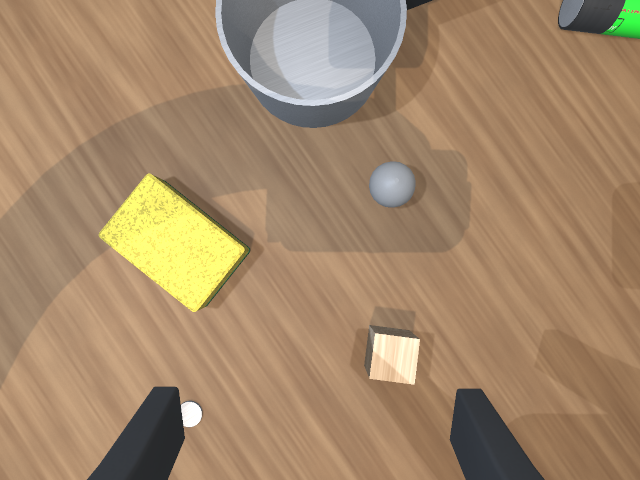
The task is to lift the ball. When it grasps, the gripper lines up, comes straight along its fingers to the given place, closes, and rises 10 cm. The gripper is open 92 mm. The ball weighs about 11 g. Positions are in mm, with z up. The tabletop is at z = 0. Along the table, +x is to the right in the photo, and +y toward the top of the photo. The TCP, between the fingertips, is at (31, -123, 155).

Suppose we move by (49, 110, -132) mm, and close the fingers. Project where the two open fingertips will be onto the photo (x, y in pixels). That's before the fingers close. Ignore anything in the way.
(323, 172) and (456, 173)

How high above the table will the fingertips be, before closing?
23 mm

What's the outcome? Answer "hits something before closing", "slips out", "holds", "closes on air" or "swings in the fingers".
holds

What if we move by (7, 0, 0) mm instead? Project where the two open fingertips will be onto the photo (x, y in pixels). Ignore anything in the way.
(203, 415) and (474, 417)

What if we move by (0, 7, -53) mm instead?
(221, 353) and (414, 354)

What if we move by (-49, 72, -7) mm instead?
(58, 205) and (310, 207)
